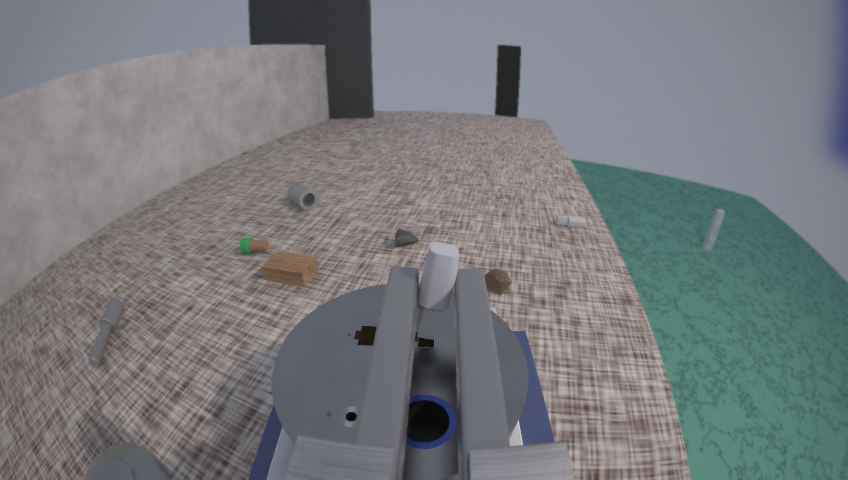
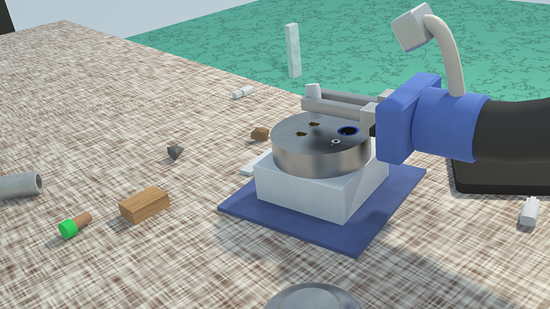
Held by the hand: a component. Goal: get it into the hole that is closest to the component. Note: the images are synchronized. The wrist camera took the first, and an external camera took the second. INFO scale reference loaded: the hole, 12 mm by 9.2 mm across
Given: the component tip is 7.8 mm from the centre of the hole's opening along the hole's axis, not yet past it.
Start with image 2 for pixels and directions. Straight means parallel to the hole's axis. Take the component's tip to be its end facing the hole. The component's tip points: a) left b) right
b

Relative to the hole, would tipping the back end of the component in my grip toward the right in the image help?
Yes

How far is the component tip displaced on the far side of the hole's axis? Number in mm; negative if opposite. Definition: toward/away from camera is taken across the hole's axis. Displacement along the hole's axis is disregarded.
-2.0

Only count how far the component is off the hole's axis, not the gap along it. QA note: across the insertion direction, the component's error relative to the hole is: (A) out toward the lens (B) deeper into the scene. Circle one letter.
A

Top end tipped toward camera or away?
away
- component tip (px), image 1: (425, 330)
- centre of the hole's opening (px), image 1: (426, 337)
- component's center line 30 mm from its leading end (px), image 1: (440, 266)
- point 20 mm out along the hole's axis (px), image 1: (426, 303)
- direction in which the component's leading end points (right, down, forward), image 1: [-0.19, 0.93, 0.31]
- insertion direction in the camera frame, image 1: [0.00, 0.87, 0.50]
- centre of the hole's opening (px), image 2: (314, 123)
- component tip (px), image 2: (316, 118)
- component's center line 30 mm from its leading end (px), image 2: (312, 90)
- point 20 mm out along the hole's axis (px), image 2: (313, 107)
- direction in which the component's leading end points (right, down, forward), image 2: [0.15, 0.96, 0.22]
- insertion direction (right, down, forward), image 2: [0.10, 0.87, 0.47]
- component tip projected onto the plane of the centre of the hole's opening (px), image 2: (317, 124)
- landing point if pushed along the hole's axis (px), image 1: (425, 343)

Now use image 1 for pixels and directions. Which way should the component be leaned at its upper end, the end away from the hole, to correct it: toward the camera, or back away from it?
Toward the camera

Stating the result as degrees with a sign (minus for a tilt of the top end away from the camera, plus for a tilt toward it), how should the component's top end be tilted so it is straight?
+11°
